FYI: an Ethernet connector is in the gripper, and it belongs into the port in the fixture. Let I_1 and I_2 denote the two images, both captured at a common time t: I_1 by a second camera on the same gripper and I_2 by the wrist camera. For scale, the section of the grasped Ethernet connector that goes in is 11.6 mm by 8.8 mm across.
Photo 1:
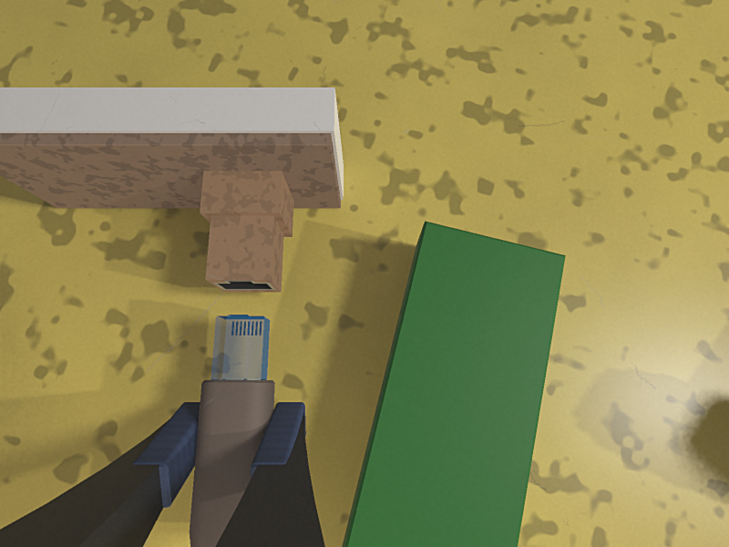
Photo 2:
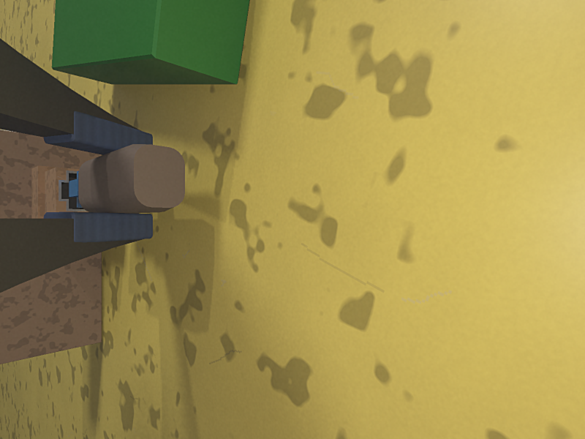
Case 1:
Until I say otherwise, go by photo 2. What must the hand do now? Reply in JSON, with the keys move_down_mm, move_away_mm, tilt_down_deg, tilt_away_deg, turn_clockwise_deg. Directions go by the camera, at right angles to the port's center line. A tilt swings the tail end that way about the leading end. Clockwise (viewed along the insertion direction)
{"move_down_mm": 0.0, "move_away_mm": 0.0, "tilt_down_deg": 0, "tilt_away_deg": 0, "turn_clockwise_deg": 0}
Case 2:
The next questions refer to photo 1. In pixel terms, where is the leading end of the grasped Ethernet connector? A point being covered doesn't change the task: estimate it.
(243, 317)
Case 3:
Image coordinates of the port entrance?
(245, 286)
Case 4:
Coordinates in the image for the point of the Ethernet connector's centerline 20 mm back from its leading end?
(238, 401)
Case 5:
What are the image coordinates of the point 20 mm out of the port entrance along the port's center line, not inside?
(240, 367)
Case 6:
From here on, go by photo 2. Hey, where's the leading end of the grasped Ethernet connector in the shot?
(88, 190)
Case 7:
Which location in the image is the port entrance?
(80, 191)
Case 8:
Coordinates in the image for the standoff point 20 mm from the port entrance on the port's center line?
(100, 187)
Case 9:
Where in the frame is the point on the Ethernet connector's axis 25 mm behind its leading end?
(115, 185)
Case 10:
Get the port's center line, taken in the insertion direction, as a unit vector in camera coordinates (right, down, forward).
[-0.71, 0.00, 0.70]
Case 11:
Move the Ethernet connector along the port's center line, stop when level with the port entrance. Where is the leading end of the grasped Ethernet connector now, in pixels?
(80, 191)
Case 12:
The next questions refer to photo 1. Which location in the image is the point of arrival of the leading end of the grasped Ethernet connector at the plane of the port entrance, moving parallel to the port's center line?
(245, 286)
